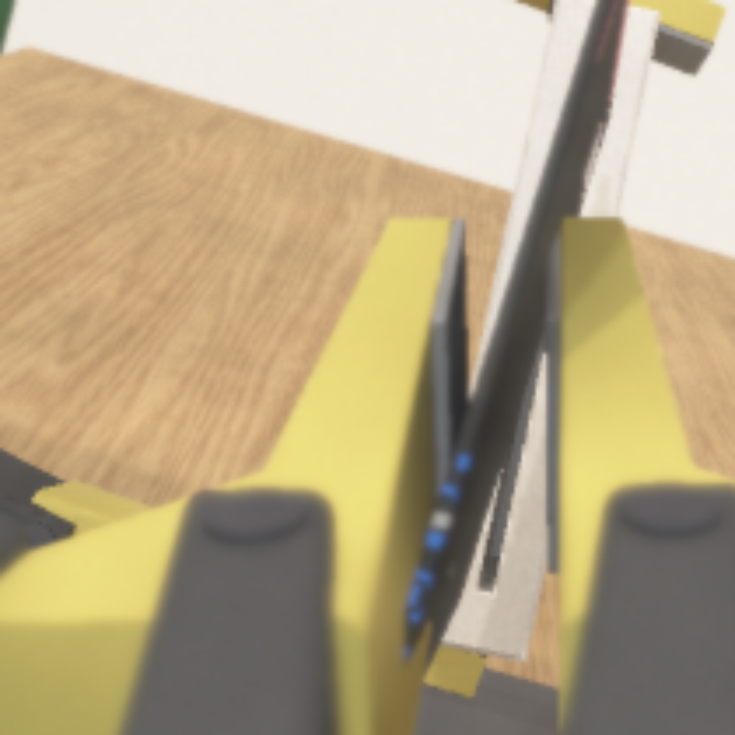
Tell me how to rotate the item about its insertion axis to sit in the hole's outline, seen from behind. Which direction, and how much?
Counterclockwise, 5 degrees

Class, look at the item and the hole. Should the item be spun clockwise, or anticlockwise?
anticlockwise

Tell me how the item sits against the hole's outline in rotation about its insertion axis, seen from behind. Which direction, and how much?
Clockwise, 5 degrees

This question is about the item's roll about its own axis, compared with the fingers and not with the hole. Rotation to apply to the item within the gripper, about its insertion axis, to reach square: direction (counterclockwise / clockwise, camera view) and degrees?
counterclockwise, 18°
